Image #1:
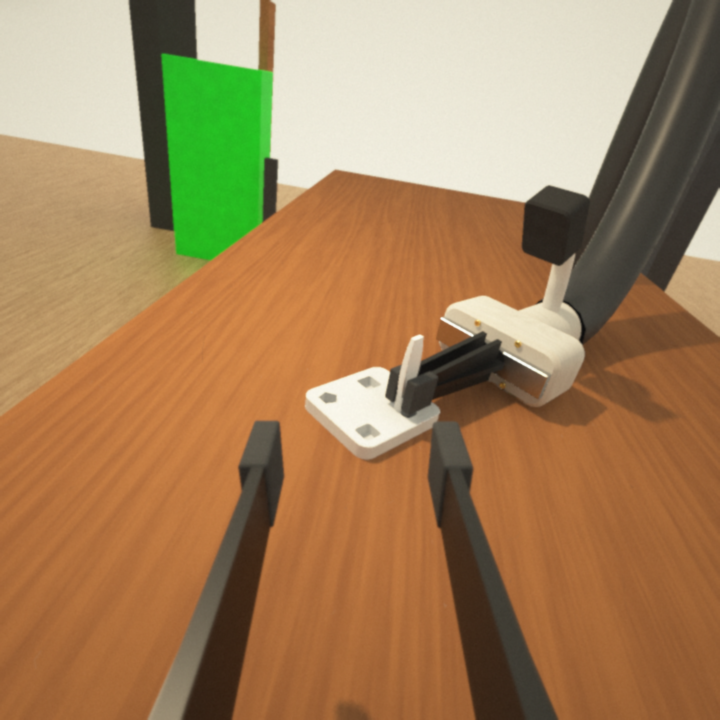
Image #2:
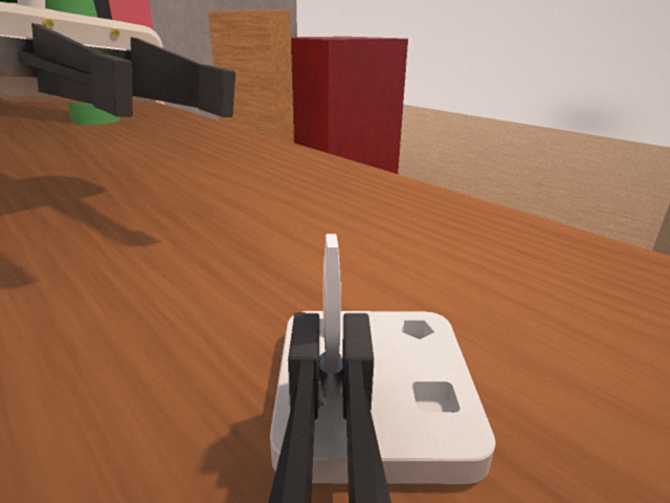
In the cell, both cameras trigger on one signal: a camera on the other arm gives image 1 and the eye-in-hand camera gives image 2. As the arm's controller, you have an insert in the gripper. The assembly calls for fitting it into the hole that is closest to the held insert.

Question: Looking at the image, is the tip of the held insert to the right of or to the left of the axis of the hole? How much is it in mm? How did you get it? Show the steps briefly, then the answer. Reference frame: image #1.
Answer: Lower end at (401, 406), hole at (408, 412)
Gap along the axis ≈ 1.6 mm
Pushed straight in, it lands at (400, 408)
Its miss has a component of 8.7 px to the left
Scale that way ≈ 1.64 px/mm
Offset = 8.7 / 1.64 = 5.3 mm
Answer: 5.3 mm left

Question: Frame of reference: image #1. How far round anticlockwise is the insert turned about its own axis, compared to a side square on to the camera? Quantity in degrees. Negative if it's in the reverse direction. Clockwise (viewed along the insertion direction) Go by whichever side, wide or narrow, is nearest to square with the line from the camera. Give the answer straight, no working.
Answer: -33

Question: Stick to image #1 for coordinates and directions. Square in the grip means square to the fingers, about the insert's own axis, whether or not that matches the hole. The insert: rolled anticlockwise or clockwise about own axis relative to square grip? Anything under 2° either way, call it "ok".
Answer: anticlockwise

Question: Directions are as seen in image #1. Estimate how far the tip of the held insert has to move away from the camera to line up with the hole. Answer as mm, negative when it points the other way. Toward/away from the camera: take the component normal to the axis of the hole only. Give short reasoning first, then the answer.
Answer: Image #1: lower end at (401, 406), hole at (408, 412)
Image #2: lower end at (330, 387), hole at (313, 395)
Let g be the gap along the axis, d the offset away from image #1's camera, and s the offset to the right in image #1
s ≈ -5.3 mm
In image #1 it looks 2.3 mm out along the axis: 0.81 g + 0.59 d + 0.01 s = 2.3
In image #2 it looks 2.2 mm out along the axis: 0.71 g - 0.59 d - 0.38 s = 2.2
Solving: g = 1.7 mm, d = 1.7 mm
Answer: -1.7

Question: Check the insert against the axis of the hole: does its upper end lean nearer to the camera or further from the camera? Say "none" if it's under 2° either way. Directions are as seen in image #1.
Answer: none

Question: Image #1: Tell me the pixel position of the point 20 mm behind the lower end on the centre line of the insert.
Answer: (407, 380)

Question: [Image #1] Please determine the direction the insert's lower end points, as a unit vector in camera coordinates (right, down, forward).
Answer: [-0.14, 0.85, 0.51]

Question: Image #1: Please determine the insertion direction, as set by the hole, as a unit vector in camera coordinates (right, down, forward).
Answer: [-0.14, 0.85, 0.51]

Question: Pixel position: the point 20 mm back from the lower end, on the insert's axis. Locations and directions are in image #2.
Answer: (331, 333)

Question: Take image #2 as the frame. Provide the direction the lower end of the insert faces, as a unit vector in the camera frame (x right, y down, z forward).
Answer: [-0.01, 0.89, 0.45]

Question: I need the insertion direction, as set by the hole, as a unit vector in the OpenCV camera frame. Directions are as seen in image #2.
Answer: [-0.01, 0.89, 0.45]

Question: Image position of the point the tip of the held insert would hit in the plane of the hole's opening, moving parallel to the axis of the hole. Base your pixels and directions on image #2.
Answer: (330, 391)

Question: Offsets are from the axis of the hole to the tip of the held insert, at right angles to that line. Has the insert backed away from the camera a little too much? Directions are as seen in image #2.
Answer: Yes

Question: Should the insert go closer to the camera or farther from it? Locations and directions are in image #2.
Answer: Closer

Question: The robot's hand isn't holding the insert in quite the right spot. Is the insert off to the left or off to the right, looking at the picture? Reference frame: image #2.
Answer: It's off to the right.

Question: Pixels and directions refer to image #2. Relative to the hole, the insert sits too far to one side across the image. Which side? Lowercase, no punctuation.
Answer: right
